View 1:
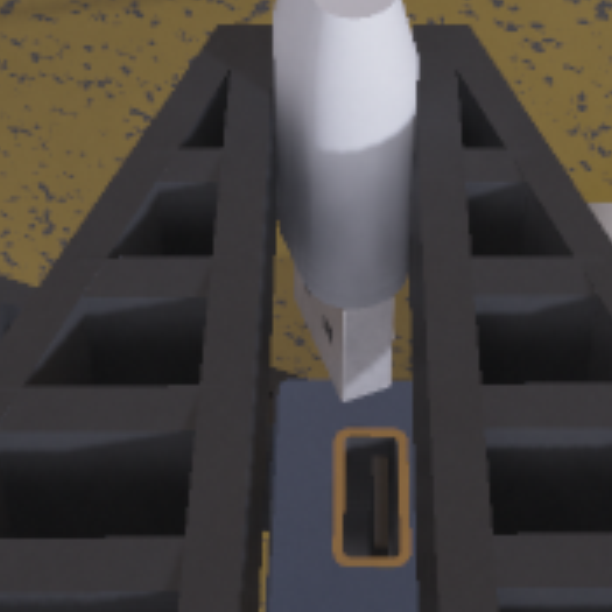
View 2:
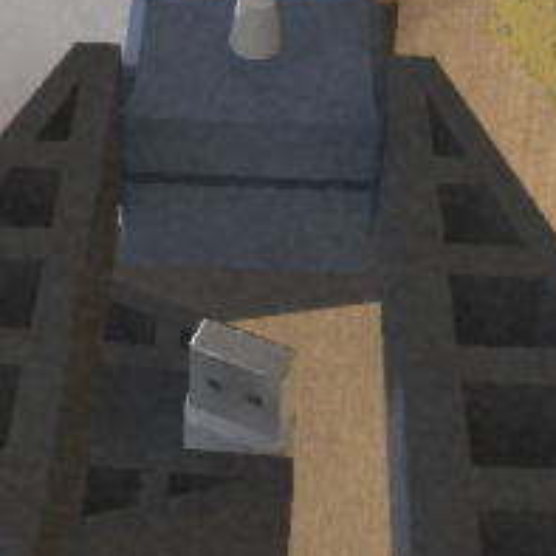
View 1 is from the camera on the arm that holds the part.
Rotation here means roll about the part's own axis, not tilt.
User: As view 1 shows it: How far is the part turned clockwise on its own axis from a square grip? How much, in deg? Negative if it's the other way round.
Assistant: -21
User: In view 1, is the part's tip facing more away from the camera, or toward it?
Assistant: Away
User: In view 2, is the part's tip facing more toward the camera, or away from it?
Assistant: Toward
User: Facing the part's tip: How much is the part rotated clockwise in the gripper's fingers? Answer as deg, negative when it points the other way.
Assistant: 21
